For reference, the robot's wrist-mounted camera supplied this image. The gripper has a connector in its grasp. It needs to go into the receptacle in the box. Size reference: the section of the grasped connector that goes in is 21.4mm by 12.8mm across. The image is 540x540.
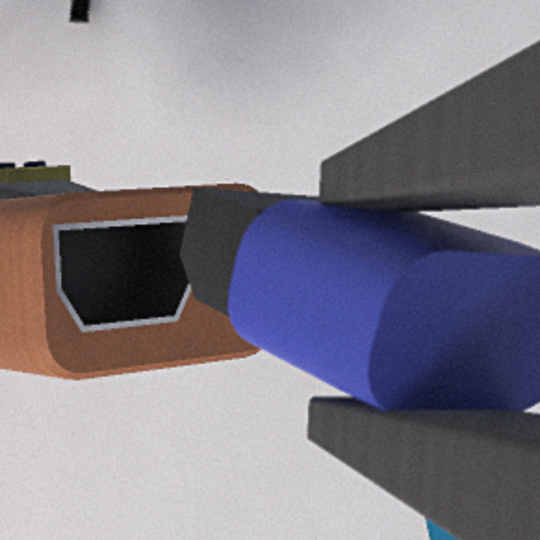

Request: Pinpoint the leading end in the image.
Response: (258, 247)

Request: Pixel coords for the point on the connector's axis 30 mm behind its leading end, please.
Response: (459, 327)

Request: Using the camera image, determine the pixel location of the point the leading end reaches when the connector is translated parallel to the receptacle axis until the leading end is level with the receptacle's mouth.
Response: (117, 250)

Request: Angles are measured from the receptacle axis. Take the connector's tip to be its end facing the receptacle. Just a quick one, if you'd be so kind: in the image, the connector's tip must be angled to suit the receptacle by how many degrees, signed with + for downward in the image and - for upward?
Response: +15°

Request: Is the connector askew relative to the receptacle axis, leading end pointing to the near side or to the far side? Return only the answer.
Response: Far side

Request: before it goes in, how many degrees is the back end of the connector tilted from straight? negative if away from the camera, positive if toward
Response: +4°

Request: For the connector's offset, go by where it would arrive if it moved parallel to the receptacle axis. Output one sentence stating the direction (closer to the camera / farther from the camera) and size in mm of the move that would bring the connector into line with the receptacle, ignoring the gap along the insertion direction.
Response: Move it 1.7 mm farther from the camera.

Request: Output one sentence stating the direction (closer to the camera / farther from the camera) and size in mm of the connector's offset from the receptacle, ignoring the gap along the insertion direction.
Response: The connector is 1.7 mm closer to the camera.

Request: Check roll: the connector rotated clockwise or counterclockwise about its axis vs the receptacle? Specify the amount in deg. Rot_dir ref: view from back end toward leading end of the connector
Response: Clockwise, 6°
